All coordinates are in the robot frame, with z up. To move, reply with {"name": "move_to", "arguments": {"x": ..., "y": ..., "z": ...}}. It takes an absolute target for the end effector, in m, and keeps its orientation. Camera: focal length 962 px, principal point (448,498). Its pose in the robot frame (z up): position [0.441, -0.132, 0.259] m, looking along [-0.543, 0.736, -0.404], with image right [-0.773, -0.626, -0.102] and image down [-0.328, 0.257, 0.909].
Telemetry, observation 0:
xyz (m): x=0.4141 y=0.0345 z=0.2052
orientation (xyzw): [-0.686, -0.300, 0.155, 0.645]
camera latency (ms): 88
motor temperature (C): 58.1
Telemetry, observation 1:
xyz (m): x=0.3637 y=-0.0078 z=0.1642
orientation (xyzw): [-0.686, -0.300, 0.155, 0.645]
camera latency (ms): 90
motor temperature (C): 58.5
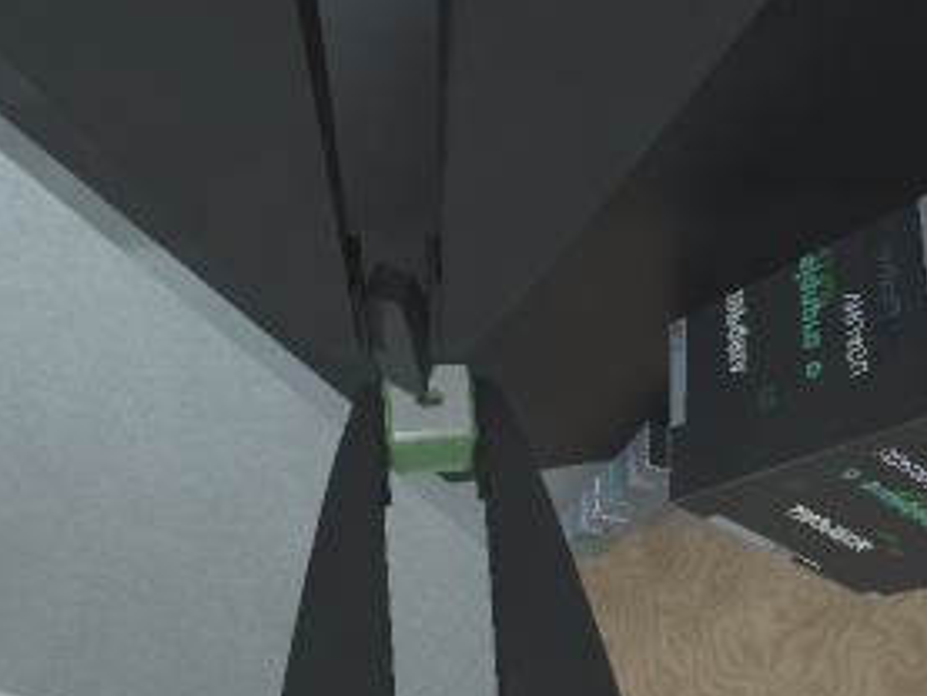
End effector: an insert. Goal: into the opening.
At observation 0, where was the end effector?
x=0.4141 y=0.0345 z=0.2052

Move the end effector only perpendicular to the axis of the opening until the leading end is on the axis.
{"name": "move_to", "arguments": {"x": 0.3618, "y": -0.0097, "z": 0.1615}}

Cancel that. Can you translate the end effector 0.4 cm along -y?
{"name": "move_to", "arguments": {"x": 0.3637, "y": -0.0118, "z": 0.1642}}
